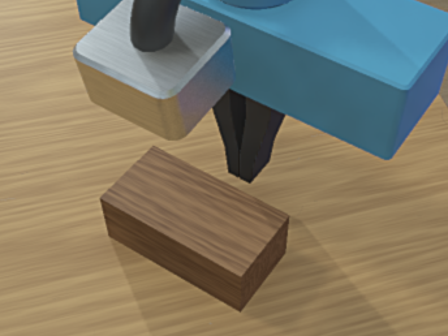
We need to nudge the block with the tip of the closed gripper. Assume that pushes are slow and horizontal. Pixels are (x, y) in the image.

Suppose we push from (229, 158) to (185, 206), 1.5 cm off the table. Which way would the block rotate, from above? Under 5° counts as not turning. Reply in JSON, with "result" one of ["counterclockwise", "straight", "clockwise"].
{"result": "counterclockwise"}
